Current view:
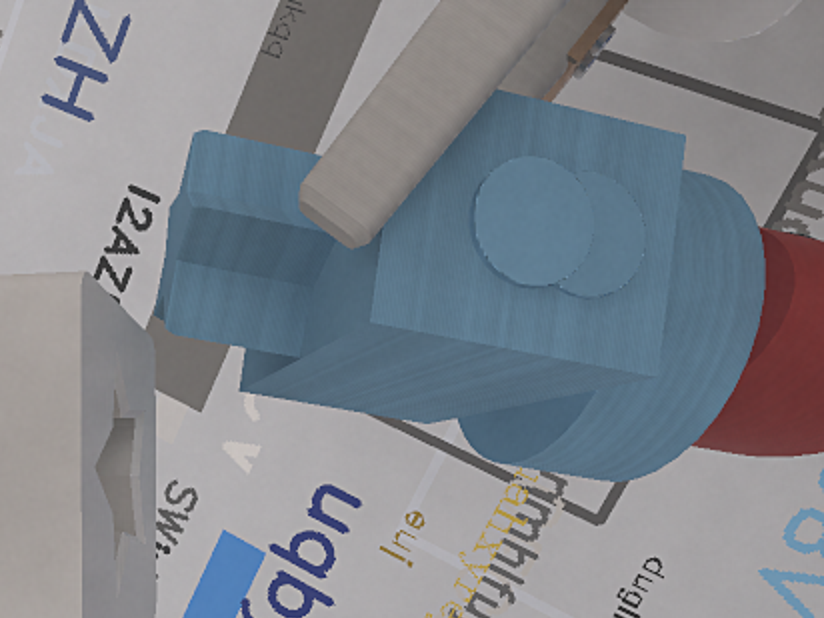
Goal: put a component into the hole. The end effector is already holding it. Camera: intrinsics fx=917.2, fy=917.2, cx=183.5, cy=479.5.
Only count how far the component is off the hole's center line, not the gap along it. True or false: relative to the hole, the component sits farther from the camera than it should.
True
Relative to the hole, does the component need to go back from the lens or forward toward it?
Forward toward the lens, 5.9 mm.
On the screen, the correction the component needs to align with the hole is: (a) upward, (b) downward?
(b) downward
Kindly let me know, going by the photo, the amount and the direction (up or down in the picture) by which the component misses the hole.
Up, 29.4 mm
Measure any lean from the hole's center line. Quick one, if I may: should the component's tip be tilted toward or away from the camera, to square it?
Away
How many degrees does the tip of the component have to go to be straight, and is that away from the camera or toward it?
17°, away from the camera
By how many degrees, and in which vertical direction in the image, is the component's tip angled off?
12° up
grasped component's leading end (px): (173, 239)
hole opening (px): (125, 473)
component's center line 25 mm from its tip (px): (357, 276)
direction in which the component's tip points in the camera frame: [-0.97, -0.15, -0.17]
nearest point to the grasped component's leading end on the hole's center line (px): (174, 472)
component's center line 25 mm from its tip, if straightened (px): (372, 229)
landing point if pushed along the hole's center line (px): (125, 241)
